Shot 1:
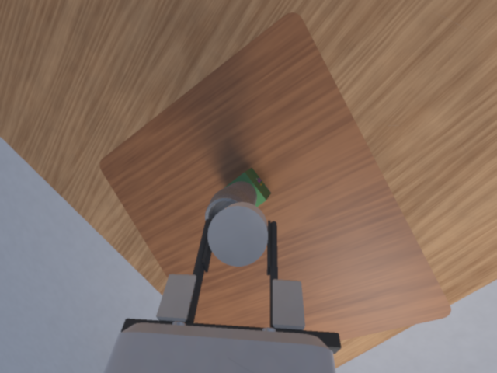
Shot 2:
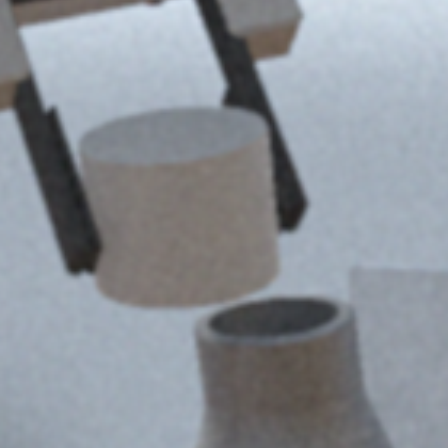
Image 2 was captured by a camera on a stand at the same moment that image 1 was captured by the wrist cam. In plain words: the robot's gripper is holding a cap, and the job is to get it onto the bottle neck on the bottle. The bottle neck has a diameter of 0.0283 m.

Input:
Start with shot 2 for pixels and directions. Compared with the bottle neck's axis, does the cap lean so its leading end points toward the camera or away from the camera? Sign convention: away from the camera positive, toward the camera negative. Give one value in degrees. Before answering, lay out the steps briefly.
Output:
If it were straight, the cap would be seen about 74° from end-on
It's seen about 70° from end-on
Its rear end leans 74 - 70 = 4° toward the camera, so its leading end points away from the camera
Answer: 4

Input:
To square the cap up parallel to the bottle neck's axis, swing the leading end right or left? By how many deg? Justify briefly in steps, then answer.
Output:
Leading end at [187, 276]
20 mm back along its center line: [175, 170]
If it were straight, that would be at [172, 168]
The difference has a component of 2.6 px right
At about 5.77 px/mm, that's 2.6 / 5.77 = 0.5 mm
Its rear end leans asin(0.5 / 20) = 1° that way, so its leading end points left
Answer: 1° right
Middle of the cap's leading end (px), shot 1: [242, 227]
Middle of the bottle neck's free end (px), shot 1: [224, 217]
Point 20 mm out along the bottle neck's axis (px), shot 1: [219, 224]
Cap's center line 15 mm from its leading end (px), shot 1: [239, 231]
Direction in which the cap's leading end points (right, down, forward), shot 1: [0.07, -0.01, 1.00]
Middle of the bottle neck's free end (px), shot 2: [273, 317]
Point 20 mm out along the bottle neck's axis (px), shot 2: [258, 209]
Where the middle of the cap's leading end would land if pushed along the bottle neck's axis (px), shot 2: [194, 326]
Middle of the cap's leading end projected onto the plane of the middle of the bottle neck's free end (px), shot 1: [243, 223]

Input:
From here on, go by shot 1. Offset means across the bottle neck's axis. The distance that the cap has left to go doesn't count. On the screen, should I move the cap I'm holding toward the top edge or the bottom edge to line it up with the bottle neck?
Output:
top

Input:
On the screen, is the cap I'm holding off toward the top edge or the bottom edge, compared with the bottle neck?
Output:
bottom
